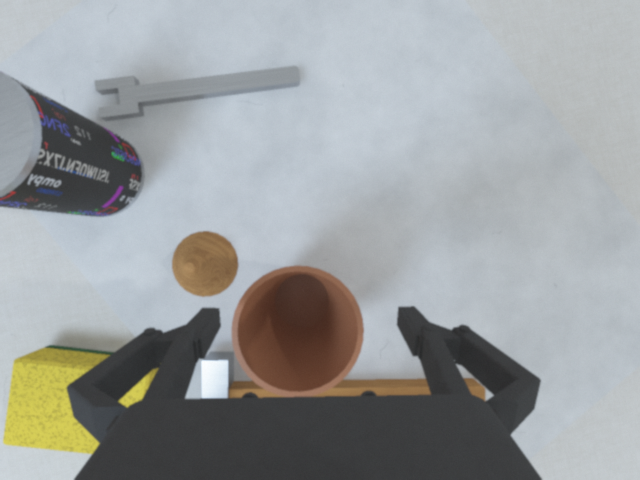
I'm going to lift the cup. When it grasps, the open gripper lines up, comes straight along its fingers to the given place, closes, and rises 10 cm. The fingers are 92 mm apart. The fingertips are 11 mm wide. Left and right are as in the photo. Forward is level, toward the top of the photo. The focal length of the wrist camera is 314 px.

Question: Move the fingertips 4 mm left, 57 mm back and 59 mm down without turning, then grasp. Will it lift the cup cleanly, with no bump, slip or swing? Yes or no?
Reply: No

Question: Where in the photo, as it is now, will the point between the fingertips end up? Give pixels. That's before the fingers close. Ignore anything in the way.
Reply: [304, 375]

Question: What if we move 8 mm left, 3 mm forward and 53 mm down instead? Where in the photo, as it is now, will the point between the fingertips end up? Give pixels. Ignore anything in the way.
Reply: [298, 292]

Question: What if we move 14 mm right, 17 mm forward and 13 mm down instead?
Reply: [334, 280]

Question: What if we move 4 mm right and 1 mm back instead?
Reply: [317, 317]

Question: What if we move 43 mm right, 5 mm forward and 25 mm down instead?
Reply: [379, 296]

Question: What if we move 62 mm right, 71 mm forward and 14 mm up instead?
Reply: [437, 174]

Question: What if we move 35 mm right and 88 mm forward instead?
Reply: [376, 147]

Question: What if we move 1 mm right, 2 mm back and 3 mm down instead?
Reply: [311, 318]
